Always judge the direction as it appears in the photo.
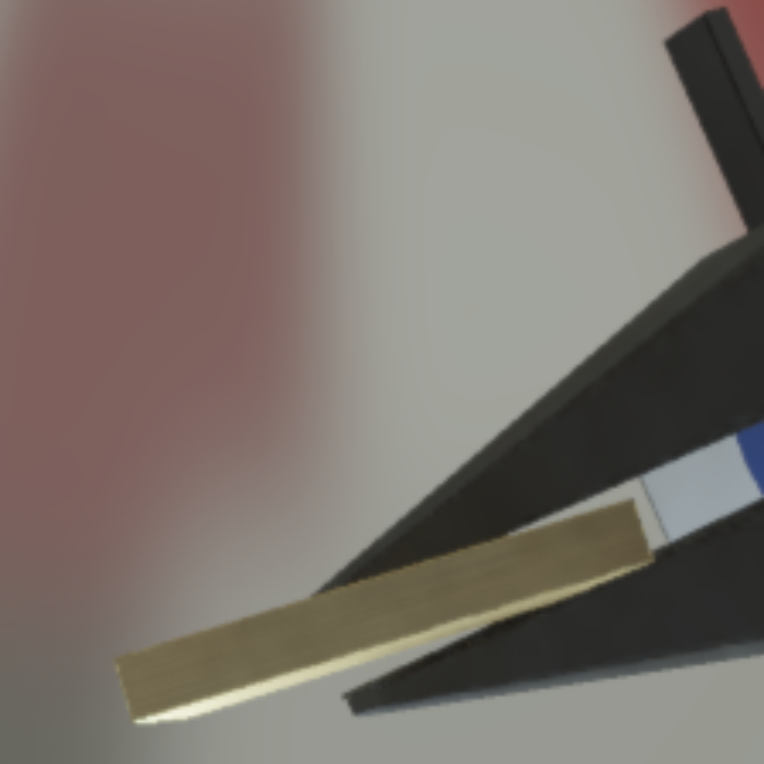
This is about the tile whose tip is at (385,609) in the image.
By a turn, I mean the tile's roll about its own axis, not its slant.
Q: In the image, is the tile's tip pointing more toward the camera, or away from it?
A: Toward
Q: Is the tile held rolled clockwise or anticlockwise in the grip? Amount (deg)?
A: Clockwise, 7°
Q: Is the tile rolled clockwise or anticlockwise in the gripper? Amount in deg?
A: Clockwise, 7°
